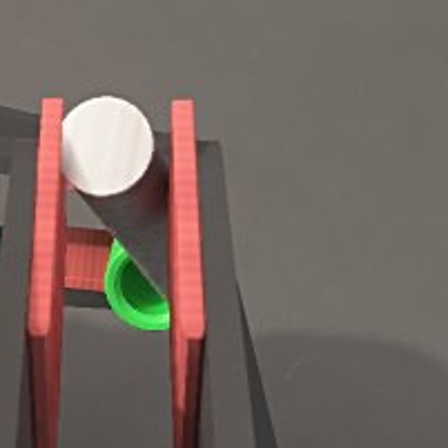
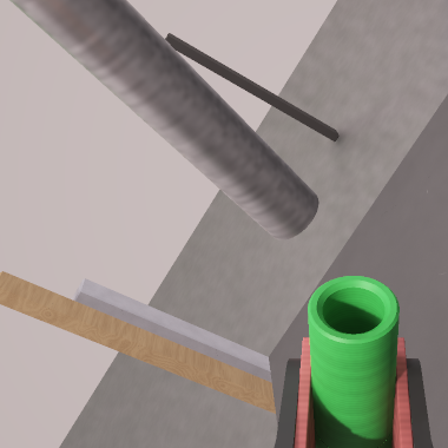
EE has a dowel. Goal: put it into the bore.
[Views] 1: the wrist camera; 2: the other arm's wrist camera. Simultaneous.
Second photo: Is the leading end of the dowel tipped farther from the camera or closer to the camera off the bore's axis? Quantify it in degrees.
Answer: 7° farther
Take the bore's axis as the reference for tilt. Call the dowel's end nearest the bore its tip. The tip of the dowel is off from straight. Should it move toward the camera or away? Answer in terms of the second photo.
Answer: toward
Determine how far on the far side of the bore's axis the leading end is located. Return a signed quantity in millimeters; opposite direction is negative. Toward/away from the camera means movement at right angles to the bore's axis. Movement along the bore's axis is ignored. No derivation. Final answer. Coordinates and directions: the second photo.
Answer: 4.8
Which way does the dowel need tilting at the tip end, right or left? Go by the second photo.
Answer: Left
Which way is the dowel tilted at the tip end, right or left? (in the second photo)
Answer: Right
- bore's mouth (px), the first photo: (152, 286)
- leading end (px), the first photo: (187, 274)
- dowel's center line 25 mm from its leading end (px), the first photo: (161, 234)
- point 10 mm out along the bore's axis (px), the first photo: (147, 319)
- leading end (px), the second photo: (293, 214)
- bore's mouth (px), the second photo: (353, 306)
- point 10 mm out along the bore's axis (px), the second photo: (353, 254)
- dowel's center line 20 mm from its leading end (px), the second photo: (197, 121)
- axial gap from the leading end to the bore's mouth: 13.5 mm
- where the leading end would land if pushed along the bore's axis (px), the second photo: (298, 284)
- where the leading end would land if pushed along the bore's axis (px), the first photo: (190, 232)
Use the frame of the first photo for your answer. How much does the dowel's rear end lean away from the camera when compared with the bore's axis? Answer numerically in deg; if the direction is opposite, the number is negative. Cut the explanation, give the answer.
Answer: -32
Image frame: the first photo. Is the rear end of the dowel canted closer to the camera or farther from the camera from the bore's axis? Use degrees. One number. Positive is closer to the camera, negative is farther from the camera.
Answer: 32
